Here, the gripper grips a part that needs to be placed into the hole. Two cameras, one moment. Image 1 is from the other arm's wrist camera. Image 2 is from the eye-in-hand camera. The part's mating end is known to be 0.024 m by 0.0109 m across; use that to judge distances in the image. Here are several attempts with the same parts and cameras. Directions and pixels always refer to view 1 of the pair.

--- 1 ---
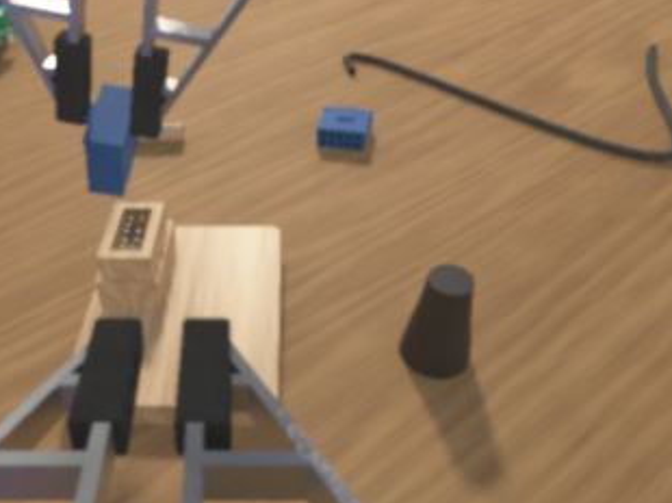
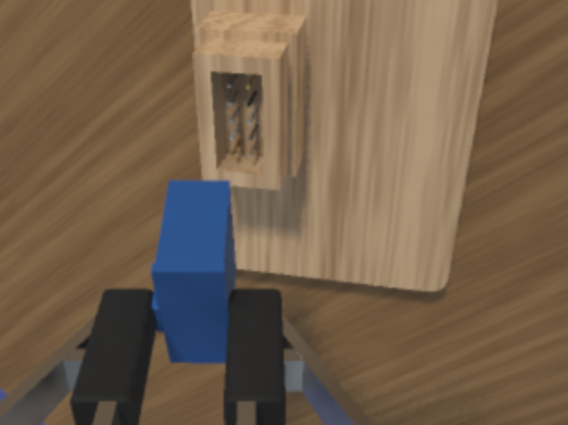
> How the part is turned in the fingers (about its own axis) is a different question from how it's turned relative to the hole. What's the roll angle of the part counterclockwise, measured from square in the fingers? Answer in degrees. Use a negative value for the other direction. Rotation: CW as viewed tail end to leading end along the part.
1
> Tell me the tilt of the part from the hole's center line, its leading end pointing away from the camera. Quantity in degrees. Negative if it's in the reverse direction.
14
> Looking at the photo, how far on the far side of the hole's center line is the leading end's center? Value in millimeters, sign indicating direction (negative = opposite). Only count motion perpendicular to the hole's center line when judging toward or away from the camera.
-7
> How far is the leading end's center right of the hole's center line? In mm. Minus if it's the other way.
-2
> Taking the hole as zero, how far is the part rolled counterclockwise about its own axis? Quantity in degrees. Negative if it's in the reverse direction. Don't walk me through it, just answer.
-1
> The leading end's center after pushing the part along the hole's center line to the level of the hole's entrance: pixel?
(129, 240)

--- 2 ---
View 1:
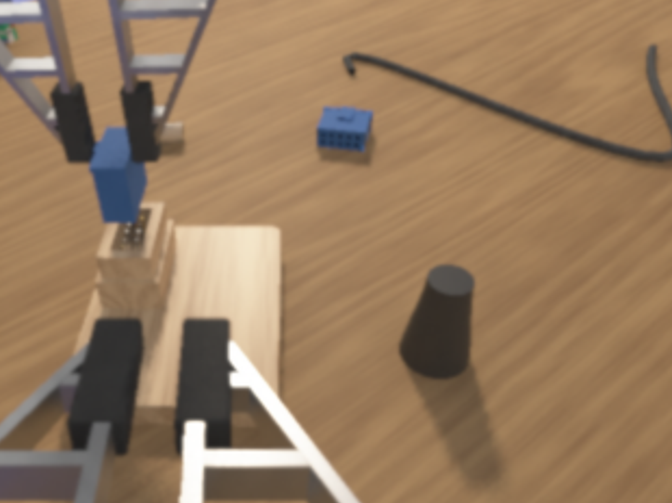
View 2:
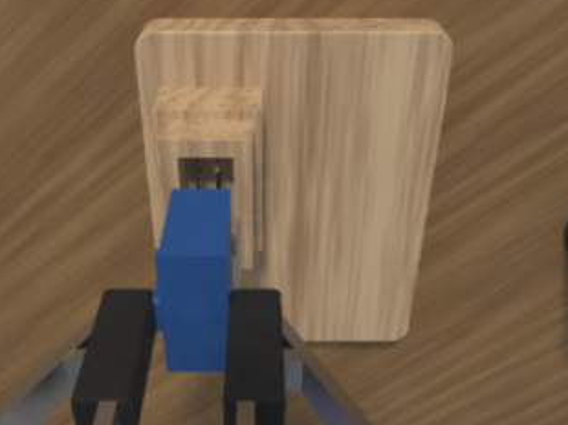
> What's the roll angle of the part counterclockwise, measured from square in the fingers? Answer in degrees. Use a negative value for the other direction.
0
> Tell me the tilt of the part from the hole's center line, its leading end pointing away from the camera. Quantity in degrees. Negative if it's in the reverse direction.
0
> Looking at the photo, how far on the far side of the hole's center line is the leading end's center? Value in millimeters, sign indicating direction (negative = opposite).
0
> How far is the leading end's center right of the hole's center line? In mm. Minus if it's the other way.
0
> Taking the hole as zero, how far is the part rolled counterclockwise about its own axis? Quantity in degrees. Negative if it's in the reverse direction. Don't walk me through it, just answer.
0
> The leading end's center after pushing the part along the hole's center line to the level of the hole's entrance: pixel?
(131, 228)

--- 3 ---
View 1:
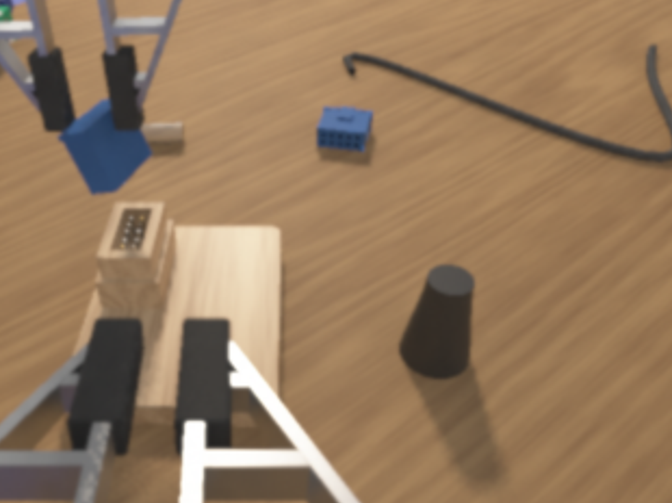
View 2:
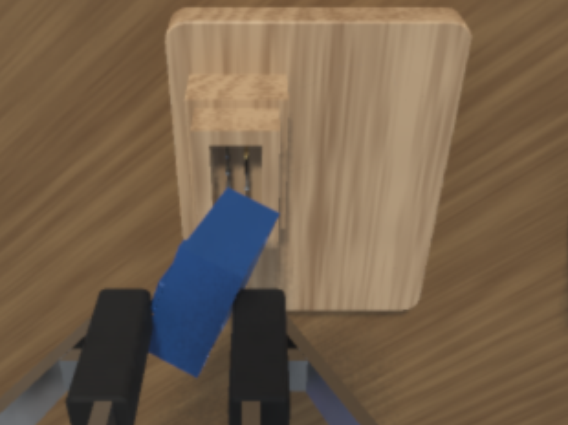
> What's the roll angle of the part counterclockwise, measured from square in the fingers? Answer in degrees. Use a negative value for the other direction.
-21
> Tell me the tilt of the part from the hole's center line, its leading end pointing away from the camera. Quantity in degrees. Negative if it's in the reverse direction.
-12
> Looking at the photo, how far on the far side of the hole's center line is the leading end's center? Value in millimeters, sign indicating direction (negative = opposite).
2
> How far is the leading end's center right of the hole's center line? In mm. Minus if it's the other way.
1
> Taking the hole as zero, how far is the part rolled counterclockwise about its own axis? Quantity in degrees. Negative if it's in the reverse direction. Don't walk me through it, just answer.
-20
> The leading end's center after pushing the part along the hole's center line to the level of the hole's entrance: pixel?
(133, 224)

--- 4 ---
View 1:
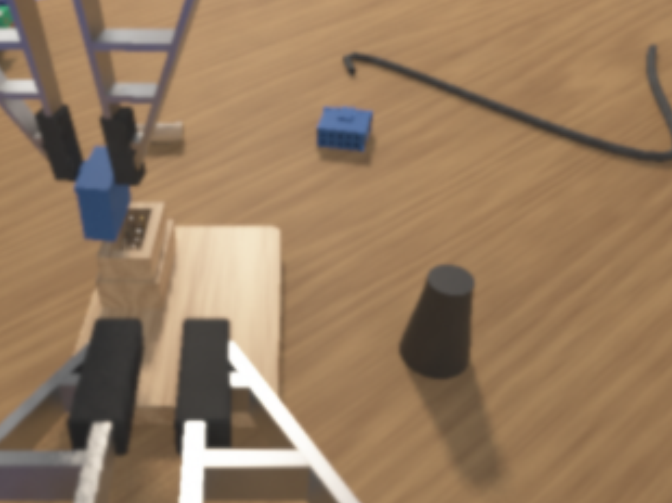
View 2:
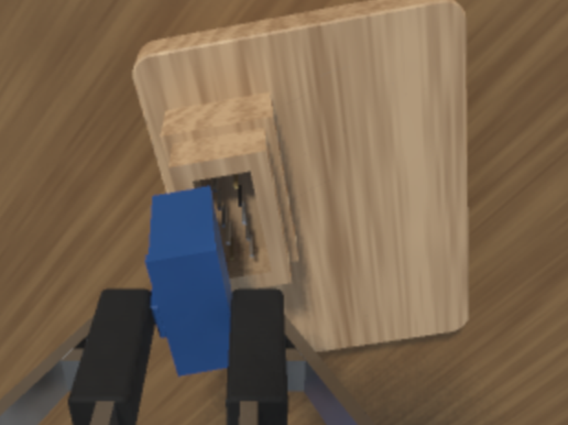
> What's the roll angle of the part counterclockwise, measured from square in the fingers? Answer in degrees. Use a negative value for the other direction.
8
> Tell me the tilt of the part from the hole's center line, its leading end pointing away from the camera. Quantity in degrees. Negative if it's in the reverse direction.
1
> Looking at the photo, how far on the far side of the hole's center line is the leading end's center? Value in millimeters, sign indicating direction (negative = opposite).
3
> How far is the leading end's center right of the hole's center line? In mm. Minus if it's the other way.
-7
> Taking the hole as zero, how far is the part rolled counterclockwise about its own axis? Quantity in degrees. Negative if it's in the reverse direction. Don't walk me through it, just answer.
-2
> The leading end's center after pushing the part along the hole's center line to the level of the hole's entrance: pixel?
(110, 227)

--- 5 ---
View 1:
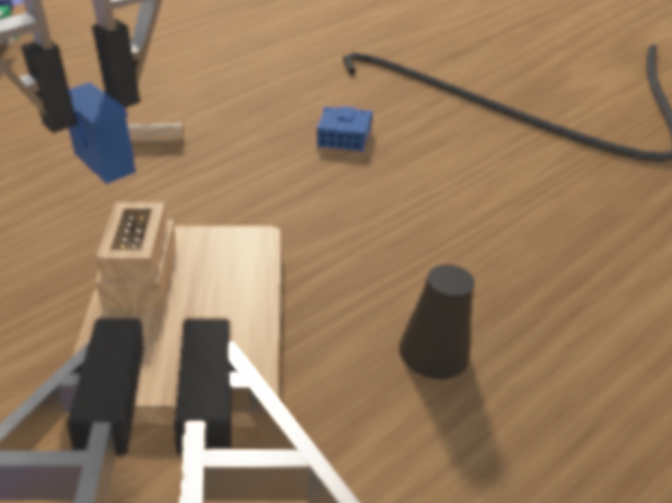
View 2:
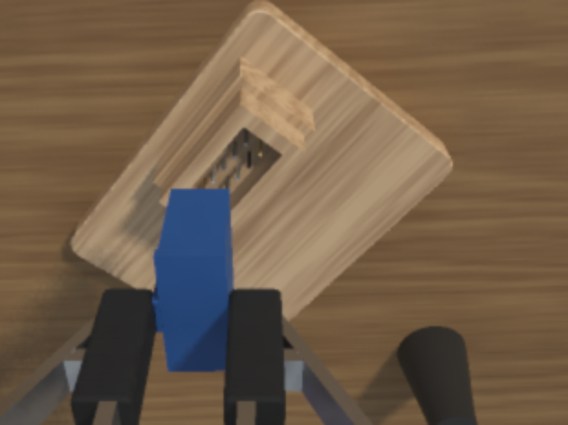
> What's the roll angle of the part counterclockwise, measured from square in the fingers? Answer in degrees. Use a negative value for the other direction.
1
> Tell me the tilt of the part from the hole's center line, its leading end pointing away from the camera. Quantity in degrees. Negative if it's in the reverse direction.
0
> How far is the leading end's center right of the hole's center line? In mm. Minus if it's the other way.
-5
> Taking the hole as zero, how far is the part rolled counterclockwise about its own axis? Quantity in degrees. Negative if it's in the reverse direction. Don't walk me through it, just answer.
39
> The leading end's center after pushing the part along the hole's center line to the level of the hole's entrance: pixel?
(119, 230)
